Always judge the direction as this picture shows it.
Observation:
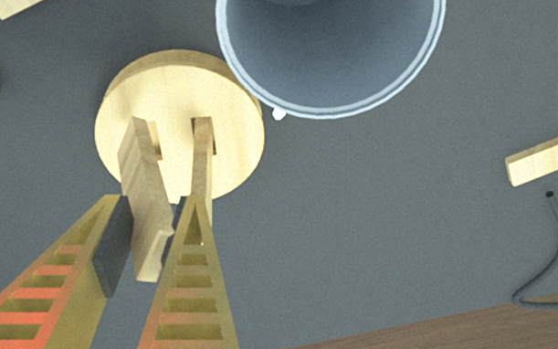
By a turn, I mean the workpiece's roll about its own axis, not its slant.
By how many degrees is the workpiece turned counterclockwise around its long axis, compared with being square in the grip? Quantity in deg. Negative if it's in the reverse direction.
-28
